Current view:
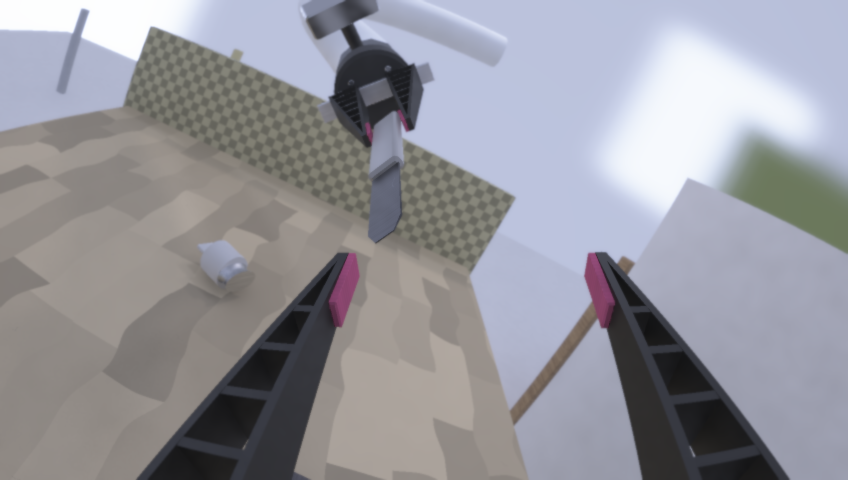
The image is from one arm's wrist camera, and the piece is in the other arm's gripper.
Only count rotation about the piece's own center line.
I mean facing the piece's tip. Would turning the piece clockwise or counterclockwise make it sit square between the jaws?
clockwise
